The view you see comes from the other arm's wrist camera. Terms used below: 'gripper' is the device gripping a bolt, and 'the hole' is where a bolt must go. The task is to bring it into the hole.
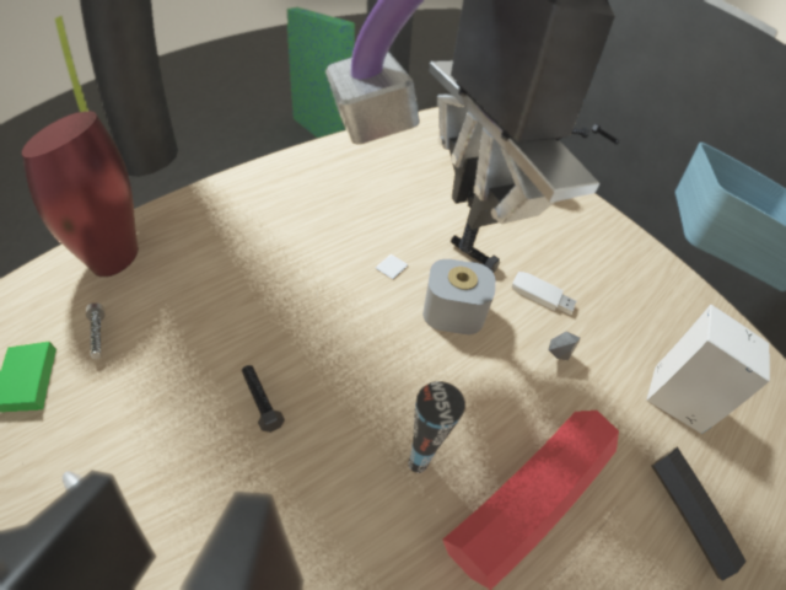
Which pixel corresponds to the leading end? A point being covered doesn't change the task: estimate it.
(465, 248)

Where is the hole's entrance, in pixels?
(462, 277)

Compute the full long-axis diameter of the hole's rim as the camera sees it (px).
14 px

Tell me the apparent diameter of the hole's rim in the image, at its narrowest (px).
10 px

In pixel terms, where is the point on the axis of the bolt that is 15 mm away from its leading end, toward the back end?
(471, 230)

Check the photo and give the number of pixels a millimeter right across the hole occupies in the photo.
1.6

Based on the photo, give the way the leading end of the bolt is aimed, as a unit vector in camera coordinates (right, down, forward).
[-0.07, 0.56, 0.83]

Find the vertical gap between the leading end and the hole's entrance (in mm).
25.2 mm

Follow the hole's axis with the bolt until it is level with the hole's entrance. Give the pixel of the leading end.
(458, 278)

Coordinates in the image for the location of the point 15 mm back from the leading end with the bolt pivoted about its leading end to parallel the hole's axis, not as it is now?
(470, 227)

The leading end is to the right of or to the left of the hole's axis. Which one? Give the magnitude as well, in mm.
Left, 2.6 mm

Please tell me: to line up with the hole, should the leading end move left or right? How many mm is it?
Right, 2.6 mm

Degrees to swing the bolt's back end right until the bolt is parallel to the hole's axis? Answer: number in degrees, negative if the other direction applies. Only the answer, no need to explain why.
-3

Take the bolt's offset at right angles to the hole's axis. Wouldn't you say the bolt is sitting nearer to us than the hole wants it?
Yes

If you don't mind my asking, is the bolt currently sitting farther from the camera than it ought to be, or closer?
closer

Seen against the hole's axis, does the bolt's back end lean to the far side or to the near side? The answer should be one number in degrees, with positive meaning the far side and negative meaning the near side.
-6

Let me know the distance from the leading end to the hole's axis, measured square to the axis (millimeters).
3.6 mm
